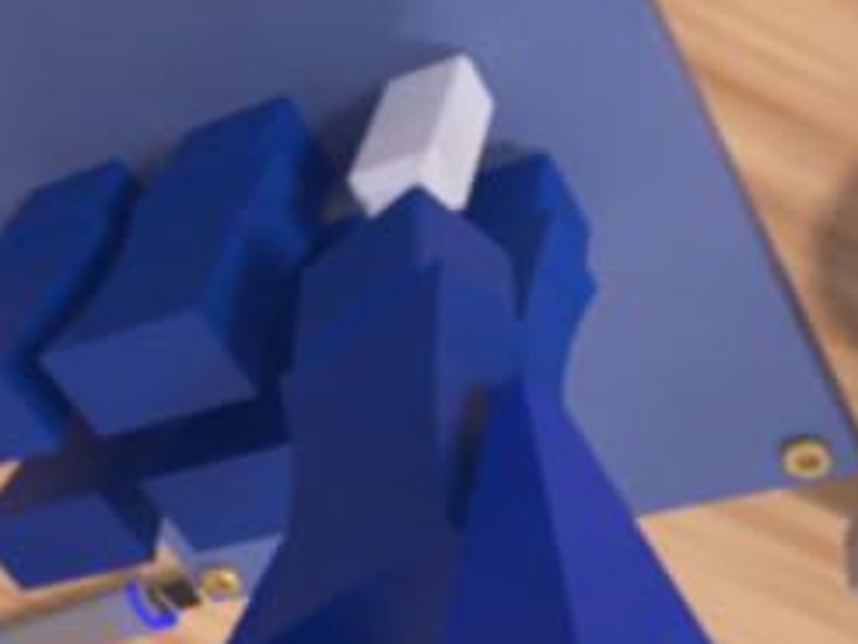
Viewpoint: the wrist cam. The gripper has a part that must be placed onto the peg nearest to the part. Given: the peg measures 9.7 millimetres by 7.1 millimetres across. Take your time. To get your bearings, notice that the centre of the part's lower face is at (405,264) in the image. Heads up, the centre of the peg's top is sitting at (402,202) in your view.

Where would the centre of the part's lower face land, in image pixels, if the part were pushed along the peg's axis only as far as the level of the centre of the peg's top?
(428,194)
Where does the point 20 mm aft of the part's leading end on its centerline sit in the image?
(404,434)
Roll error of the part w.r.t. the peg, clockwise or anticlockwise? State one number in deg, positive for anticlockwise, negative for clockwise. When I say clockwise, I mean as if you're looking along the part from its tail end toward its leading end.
+16.2
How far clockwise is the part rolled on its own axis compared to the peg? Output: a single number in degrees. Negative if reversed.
-16.2
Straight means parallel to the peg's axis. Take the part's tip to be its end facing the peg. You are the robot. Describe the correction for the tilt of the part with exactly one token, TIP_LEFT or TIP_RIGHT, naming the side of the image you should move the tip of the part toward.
TIP_RIGHT
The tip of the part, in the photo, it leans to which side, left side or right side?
left
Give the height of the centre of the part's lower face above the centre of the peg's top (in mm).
10.6
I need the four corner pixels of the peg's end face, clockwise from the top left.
(355,193), (425,170), (449,211), (380,233)
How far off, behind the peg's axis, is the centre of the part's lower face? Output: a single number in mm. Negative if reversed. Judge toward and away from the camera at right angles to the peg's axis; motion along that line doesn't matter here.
-1.9
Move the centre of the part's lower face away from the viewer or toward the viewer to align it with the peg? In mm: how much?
1.9 mm away
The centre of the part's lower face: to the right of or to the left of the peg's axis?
right
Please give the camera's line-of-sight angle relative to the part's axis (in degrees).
39.7
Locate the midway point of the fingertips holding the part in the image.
(417,464)
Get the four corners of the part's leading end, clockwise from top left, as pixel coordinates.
(298,272), (417,178), (514,257), (395,344)
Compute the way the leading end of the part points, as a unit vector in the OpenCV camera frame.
[0.00, -0.58, 0.82]
